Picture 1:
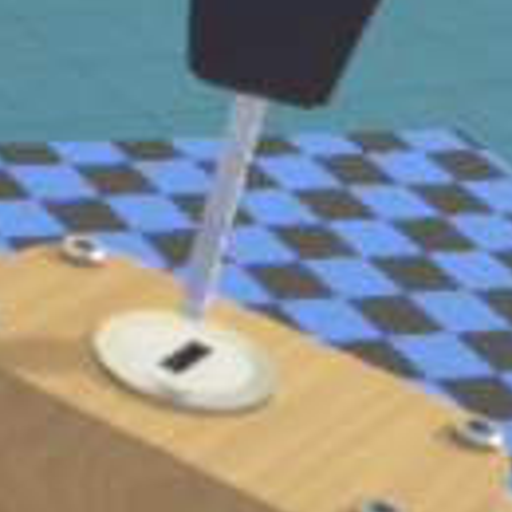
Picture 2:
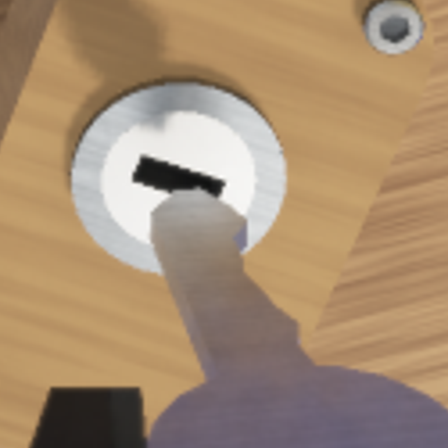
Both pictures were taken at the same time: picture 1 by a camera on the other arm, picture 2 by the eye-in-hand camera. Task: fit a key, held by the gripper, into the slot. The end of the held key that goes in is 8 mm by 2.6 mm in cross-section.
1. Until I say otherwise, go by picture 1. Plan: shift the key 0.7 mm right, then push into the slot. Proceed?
No. Tilt the key's tail end 10° to the near side, pivoting on its leading end. Turn it 18° clockwise, as seen from its tail end. Then make that move, and push it straight in.
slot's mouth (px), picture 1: (185, 357)
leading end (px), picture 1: (190, 316)
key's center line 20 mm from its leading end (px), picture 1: (240, 137)
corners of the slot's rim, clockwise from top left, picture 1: (154, 364), (192, 339), (216, 350), (178, 376)
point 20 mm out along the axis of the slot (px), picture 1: (230, 190)
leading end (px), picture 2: (186, 202)
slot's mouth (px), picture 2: (178, 180)
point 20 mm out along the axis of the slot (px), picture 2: (198, 318)
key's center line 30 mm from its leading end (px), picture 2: (294, 437)
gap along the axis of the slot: 4.7 mm
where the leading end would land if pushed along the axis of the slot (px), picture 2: (181, 174)
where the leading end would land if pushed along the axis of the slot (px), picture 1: (180, 354)
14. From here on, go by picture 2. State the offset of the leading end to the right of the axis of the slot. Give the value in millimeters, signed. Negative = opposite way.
0.4
